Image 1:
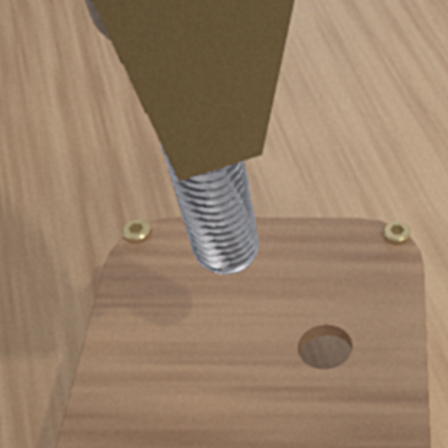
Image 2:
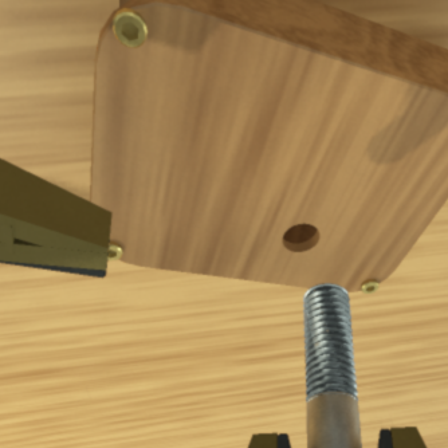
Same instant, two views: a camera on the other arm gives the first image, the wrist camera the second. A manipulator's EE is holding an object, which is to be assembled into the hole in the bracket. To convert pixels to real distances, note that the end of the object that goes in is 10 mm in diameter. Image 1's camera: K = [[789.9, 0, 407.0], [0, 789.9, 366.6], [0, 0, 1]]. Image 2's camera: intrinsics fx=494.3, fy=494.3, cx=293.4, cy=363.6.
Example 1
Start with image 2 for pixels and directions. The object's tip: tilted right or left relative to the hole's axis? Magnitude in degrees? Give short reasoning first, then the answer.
Tip at [326, 296]
30 mm back along its center line: [333, 424]
If it were straight, that would be at [357, 423]
The difference has a component of 23.5 px left
At about 5.49 px/mm, that's 23.5 / 5.49 = 4.3 mm
Its tail end leans asin(4.3 / 30) = 8° that way, so its tip points right
Answer: Right, 8°
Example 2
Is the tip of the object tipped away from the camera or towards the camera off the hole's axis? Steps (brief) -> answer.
Tip at [326, 296]
30 mm back along its center line: [333, 424]
If it were straight, that would be at [357, 423]
The difference has a component of 2.5 px towards the camera
At about 2.19 px/mm, that's 2.5 / 2.19 = 1.1 mm
Its tail end leans asin(1.1 / 30) = 2° that way, so its tip points away from the camera
Answer: Away
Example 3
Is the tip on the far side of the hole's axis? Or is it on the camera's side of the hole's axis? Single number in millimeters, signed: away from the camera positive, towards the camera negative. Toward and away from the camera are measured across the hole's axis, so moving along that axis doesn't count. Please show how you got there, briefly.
Image 2: tip at [326, 296], hole at [301, 238]
Image 1: tip at [226, 248], hole at [325, 346]
Let g be the gap along the axis, d the offset away from image 2's camera, and s the offset to the right in image 2
s ≈ 2.6 mm
In image 2 it looks 13.1 mm out along the axis: 0.71 g + 0.71 d - 0.01 s = 13.1
In image 1 it looks -13.2 mm across the axis (right is positive): 0.91 d - 0.41 s = -13.2
Solving: g = 31.8 mm, d = -13.3 mm
Answer: -13.3
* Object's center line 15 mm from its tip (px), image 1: [211, 184]
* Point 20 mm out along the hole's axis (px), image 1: [317, 276]
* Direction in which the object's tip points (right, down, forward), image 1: [-0.07, 0.44, 0.90]
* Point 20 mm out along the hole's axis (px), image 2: [314, 295]
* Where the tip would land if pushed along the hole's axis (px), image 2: [301, 197]
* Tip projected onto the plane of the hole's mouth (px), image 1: [255, 367]
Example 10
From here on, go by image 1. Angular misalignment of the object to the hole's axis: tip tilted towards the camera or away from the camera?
Away
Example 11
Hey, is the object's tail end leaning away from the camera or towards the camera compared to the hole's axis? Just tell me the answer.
Towards
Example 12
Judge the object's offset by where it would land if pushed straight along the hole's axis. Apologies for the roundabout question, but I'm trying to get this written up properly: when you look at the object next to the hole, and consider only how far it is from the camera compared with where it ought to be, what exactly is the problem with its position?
It's too close to the camera
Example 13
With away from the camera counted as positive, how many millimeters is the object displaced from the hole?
-2.1 mm
